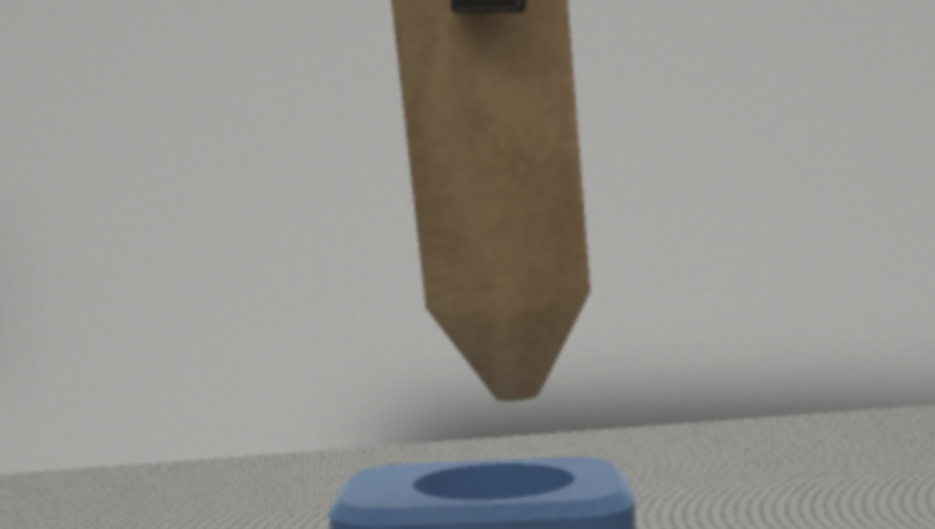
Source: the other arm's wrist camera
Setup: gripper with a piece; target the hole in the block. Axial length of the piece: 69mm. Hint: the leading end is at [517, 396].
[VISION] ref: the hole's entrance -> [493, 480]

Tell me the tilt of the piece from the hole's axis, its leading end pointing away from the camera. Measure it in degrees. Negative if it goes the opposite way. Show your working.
If it were straight, the piece would be seen about 81° from end-on
It's seen about 79° from end-on
Its tail end leans 81 - 79 = 2° closer to the camera, so its leading end points farther from the camera
So: 2
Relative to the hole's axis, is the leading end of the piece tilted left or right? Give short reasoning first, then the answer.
Leading end at [517, 396]
30 mm back along its center line: [494, 160]
If it were straight, that would be at [507, 159]
The difference has a component of 12.8 px left
At about 8.02 px/mm, that's 12.8 / 8.02 = 1.6 mm
Its tail end leans asin(1.6 / 30) = 3° that way, so its leading end points right
So: right
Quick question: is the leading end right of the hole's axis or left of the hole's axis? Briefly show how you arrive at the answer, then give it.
Leading end at [517, 396], hole at [493, 480]
Gap along the axis ≈ 11.1 mm
Pushed straight in, it lands at [520, 479]
Its miss has a component of 27.0 px right
Scale that way ≈ 7.56 px/mm
Offset = 27.0 / 7.56 = 3.6 mm
So: right
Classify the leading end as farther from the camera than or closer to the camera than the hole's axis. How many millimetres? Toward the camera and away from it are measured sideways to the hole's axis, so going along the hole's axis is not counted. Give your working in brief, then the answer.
Leading end at [517, 396], hole at [493, 480]
Gap along the axis ≈ 11.1 mm
Pushed straight in, it lands at [520, 479]
Its miss has a component of 0.1 px closer to the camera
Scale that way ≈ 1.67 px/mm
Offset = 0.1 / 1.67 = 0.1 mm
So: closer, 0.1 mm
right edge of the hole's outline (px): [574, 477]
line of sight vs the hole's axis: 77 deg
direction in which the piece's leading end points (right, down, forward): [0.09, 0.96, 0.28]
